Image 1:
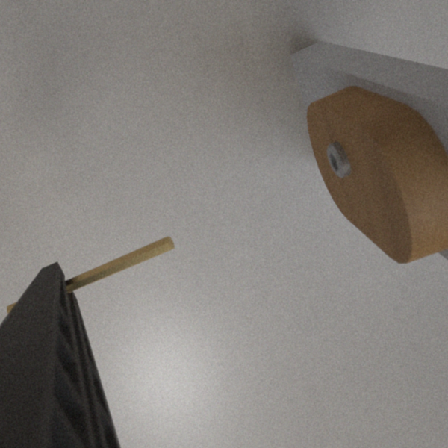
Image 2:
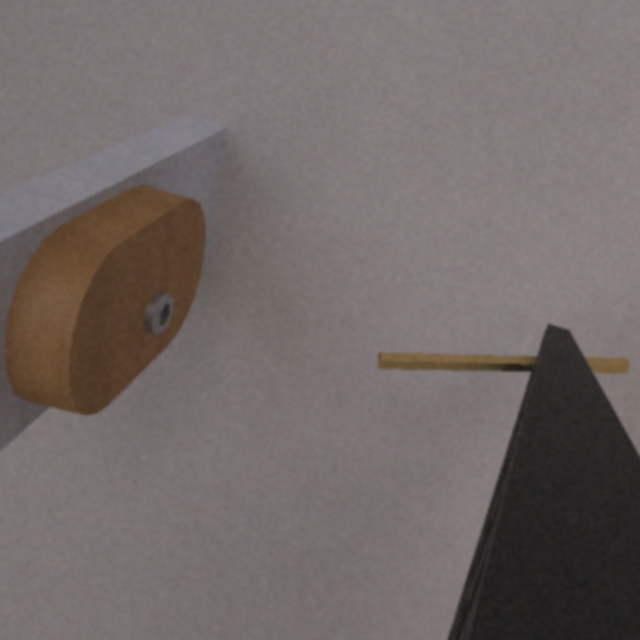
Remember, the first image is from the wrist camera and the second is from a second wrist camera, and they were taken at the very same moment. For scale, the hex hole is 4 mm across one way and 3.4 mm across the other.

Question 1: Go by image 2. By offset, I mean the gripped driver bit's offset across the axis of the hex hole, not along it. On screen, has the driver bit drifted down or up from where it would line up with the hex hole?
Up
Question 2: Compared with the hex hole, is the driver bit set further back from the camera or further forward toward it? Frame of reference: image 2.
Further forward
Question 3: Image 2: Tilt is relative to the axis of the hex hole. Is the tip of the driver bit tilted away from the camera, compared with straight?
No
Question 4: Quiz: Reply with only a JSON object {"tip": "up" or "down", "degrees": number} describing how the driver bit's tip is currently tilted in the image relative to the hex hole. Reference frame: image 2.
{"tip": "down", "degrees": 14}
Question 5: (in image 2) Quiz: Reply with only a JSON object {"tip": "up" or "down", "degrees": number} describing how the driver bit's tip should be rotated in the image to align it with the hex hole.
{"tip": "up", "degrees": 14}
